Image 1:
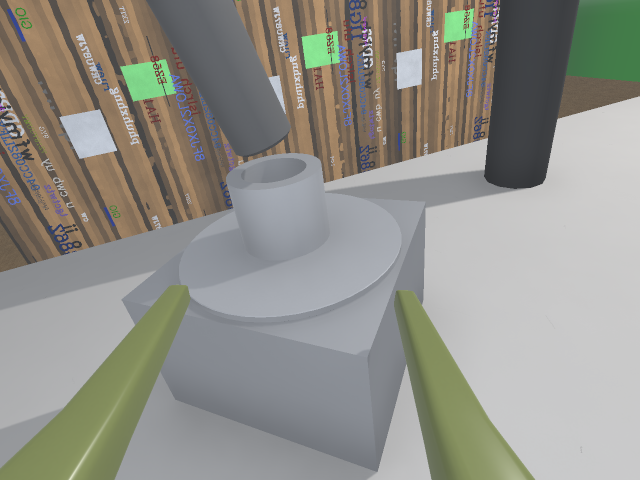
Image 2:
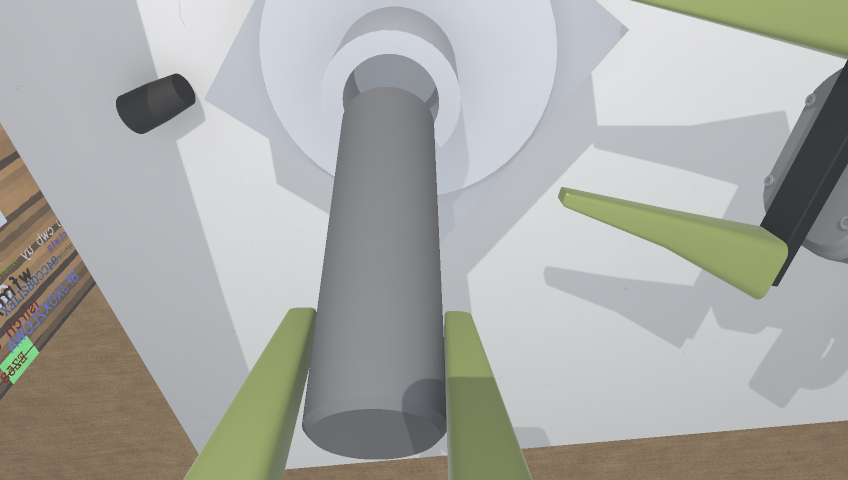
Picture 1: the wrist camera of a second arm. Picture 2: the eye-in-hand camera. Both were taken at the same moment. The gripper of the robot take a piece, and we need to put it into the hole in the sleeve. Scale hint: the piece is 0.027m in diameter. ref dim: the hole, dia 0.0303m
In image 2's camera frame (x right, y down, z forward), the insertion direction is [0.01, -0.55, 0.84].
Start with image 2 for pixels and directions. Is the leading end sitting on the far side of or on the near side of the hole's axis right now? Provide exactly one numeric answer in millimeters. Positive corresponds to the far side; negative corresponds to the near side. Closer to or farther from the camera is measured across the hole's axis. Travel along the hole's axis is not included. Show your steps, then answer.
Image 2: leading end at (388, 123), hole at (390, 102)
Image 1: leading end at (264, 142), hole at (273, 169)
Let g be the gap along the axis, d the offset away from image 2's camera, and s the offset to the right in image 2
s ≈ 0.2 mm
In image 2 it looks 5.9 mm out along the axis: 0.34 g + 0.94 d = 5.9
In image 1 it looks 12.3 mm out along the axis: 0.94 g + 0.05 d - 0.33 s = 12.3
Solving: g = 13.1 mm, d = 1.5 mm
Final answer: 1.5
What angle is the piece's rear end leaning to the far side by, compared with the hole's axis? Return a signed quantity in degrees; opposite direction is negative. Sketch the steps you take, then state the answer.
If it were straight, the piece would be seen about 22° from end-on
It's seen about 37° from end-on
Its rear end leans 37 - 22 = 15° to the far side, so its leading end points to the near side
Final answer: 15
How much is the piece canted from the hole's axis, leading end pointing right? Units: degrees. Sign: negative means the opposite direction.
-4
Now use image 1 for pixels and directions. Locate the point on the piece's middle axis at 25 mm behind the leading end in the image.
(235, 86)
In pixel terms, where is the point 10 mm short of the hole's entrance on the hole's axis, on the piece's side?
(269, 148)
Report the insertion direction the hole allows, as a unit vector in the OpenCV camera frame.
[0.13, 0.84, 0.52]
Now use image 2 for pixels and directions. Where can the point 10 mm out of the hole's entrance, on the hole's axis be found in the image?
(389, 114)
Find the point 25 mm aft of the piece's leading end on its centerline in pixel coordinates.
(385, 181)
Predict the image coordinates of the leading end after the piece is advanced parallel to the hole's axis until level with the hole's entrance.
(390, 107)
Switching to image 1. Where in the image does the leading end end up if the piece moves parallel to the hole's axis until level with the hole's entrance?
(270, 170)
